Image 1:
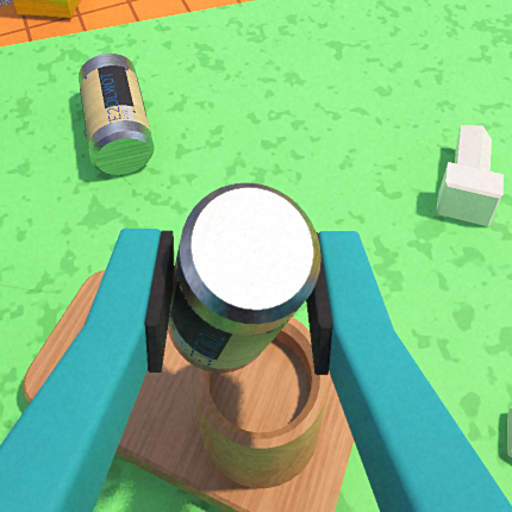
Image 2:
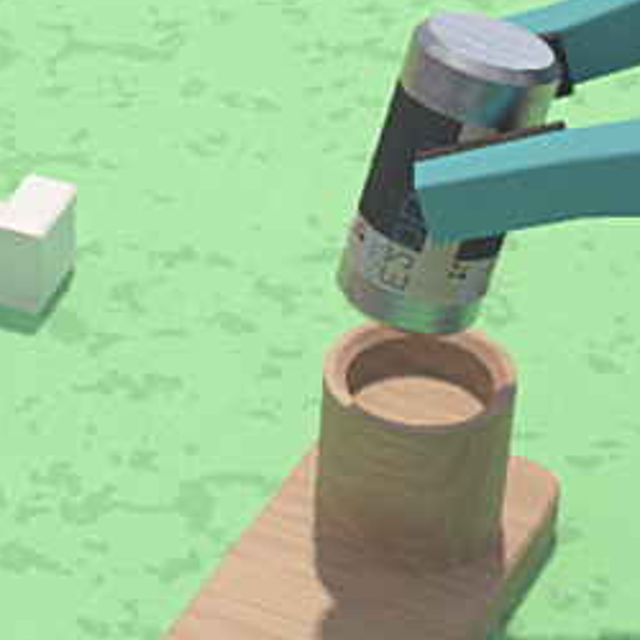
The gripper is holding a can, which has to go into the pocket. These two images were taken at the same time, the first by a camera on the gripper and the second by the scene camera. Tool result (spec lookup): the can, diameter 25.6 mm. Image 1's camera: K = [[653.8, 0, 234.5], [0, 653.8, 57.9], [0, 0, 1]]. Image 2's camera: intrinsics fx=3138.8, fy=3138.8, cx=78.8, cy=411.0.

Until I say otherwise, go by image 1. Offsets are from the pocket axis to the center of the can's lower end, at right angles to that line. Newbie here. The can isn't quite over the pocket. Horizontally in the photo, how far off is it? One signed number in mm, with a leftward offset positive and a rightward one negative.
+9.4 mm
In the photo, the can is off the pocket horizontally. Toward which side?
The left side
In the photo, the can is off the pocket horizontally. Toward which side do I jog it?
The right side
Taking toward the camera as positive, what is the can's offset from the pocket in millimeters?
-5.1 mm
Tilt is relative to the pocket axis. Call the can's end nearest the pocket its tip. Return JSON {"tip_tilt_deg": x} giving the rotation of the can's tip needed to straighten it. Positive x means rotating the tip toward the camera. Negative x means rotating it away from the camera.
{"tip_tilt_deg": 13}
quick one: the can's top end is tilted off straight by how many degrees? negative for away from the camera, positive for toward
+13°
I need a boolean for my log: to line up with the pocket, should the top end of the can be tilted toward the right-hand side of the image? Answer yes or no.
no
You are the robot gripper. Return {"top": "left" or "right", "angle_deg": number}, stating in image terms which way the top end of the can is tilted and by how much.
{"top": "right", "angle_deg": 9}
